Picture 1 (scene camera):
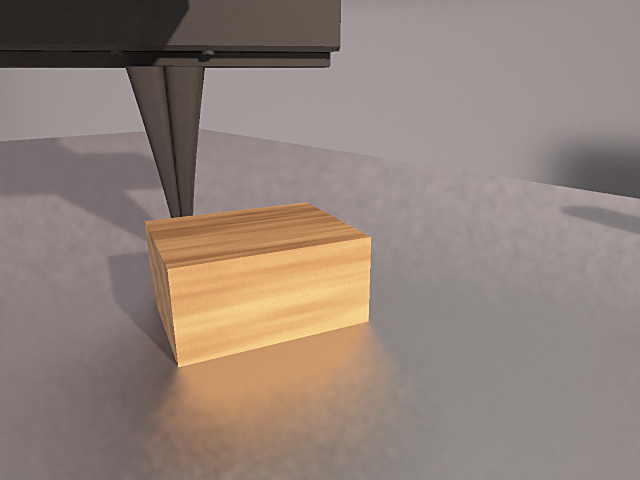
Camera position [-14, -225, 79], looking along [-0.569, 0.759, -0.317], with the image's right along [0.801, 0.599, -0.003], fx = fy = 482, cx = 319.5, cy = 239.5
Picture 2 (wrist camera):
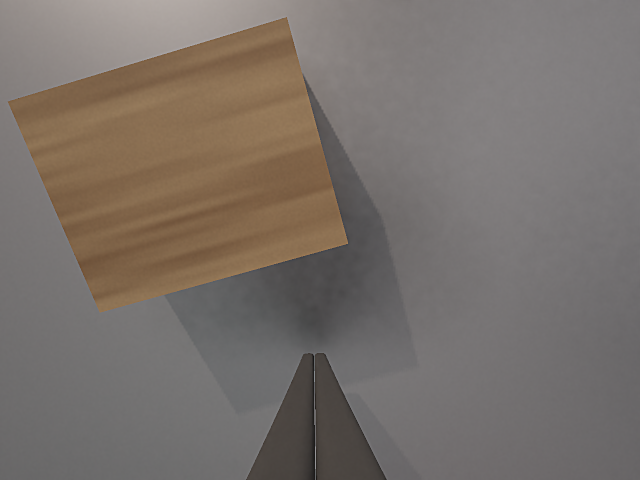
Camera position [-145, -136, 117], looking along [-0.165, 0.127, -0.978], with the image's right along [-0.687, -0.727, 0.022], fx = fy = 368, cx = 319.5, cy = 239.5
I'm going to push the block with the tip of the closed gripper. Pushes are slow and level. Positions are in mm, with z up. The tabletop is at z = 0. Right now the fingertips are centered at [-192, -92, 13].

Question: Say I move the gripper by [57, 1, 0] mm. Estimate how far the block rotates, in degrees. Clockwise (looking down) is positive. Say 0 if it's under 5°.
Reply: 26
